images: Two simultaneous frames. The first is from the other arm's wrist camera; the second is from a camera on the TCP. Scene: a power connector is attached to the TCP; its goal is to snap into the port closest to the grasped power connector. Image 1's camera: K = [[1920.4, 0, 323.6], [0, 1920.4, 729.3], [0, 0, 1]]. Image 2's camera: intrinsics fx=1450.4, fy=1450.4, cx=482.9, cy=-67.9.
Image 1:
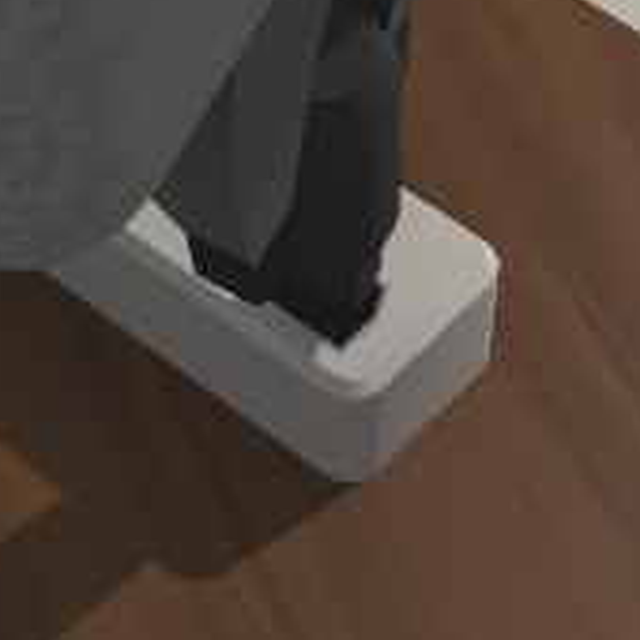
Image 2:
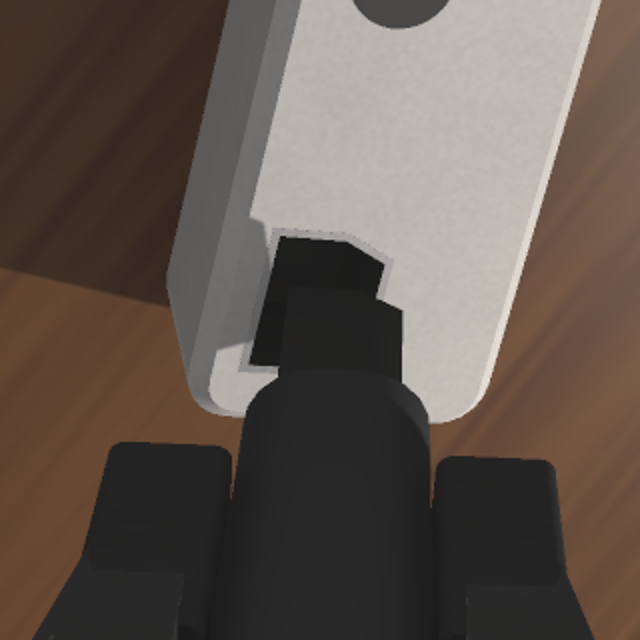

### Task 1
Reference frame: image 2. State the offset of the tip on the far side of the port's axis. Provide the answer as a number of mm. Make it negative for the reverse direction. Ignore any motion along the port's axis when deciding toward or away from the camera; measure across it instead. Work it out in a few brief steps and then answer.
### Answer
Image 2: tip at (342,346), port at (319,304)
Image 1: tip at (329,253), port at (326,294)
Let g be the gap along the axis, d the offset away from image 2's camera, and s the offset to the right in image 2
s ≈ 0.6 mm
In image 2 it looks 4.3 mm out along the axis: 0.56 g + 0.83 d = 4.3
In image 1 it looks 4.9 mm out along the axis: 0.63 g - 0.13 d + 0.76 s = 4.9
Solving: g = 7.1 mm, d = 0.4 mm
=> 0.4

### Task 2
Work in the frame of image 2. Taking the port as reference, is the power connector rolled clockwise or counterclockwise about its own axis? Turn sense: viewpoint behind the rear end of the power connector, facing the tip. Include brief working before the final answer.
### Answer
Across its tip, its midline runs from (286,343) to (399,349)
Matched to the port, that would run from (287,335) to (397,357)
So it's rolled about 11° counterclockwise
=> Counterclockwise

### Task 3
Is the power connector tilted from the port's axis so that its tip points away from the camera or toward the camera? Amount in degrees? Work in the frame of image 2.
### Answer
1 degree toward

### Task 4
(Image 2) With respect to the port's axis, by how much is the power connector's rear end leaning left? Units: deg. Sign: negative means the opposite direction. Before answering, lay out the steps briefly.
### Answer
Tip at (342,346)
30 mm back along its center line: (323,622)
If it were straight, that would be at (434,577)
The difference has a component of 121.1 px left
At about 14.15 px/mm, that's 121.1 / 14.15 = 8.6 mm
Its rear end leans asin(8.6 / 30) = 17° that way, so its tip points right
=> 17

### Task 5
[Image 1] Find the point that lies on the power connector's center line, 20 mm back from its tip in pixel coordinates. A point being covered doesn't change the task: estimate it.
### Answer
(324,179)

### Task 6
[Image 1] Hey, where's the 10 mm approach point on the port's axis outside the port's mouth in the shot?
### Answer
(325,240)

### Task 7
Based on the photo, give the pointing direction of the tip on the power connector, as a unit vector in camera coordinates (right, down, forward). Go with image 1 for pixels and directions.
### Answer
[0.03, 0.17, 0.98]

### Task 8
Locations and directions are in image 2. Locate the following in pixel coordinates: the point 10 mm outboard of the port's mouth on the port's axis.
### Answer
(342,364)

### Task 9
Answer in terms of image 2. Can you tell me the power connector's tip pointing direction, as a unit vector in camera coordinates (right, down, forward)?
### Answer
[-0.04, -0.41, 0.91]

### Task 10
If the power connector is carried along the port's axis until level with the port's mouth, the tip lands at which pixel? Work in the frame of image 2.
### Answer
(326,305)

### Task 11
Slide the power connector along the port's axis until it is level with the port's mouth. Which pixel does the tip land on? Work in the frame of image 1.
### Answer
(330,290)

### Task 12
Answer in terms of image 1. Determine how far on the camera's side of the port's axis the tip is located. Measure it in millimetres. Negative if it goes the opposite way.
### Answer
-0.6
